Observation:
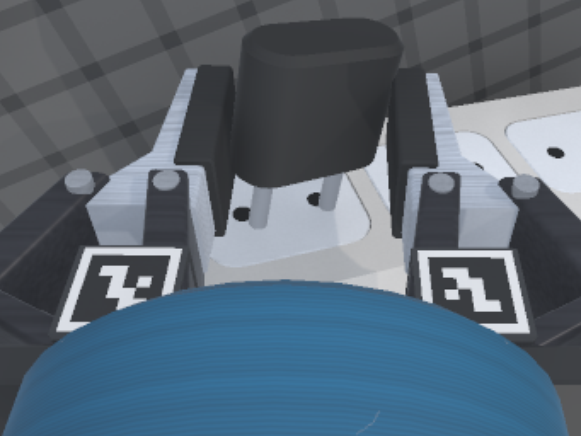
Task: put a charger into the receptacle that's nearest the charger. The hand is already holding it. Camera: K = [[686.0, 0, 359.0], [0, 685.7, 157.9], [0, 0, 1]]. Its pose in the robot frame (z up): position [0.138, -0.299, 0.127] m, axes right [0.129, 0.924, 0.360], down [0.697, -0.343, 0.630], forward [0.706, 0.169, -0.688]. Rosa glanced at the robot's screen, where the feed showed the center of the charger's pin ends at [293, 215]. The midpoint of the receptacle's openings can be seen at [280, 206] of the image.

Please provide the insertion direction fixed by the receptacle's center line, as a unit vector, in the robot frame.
[0.97, -0.24, 0.00]
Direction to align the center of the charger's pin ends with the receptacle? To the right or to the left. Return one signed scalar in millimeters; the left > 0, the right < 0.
3.1
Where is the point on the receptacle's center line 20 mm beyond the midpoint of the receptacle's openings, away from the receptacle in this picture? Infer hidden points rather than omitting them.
[282, 144]
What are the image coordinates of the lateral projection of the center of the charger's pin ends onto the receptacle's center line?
[280, 201]
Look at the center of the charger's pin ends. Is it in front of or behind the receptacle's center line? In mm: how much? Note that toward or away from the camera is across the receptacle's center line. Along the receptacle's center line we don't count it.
In front, 4.8 mm
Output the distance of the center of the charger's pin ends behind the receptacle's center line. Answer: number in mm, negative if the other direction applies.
-4.8
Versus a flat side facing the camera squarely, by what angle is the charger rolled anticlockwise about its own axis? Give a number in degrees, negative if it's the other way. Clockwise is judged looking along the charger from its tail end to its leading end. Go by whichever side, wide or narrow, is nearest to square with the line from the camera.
36
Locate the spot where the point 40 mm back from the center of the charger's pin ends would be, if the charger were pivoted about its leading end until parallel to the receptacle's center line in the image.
[299, 76]
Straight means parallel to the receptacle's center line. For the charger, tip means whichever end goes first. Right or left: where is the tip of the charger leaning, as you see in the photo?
left
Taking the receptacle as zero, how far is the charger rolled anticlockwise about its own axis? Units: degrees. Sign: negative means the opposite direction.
11
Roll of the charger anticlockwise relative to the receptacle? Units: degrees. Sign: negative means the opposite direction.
11
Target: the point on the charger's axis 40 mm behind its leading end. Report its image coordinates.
[321, 70]
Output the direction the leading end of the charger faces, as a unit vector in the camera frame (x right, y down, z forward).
[-0.20, 0.80, 0.57]
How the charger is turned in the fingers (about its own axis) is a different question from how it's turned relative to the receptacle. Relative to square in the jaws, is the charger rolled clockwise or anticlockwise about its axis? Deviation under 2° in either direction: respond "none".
Anticlockwise
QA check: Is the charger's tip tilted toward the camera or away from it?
The tip is tilted 5° toward the camera.
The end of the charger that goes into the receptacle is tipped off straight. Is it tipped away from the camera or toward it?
toward
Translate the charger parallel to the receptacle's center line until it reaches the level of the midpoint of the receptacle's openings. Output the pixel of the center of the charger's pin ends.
[292, 220]
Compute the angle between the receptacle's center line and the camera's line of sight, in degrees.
45°
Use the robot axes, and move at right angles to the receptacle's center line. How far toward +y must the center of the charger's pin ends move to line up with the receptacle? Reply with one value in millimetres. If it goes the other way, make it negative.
-1.4
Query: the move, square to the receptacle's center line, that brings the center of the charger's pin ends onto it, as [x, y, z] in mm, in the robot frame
[-0.3, -1.4, -5.6]
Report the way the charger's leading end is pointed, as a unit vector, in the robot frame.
[0.93, -0.36, 0.04]
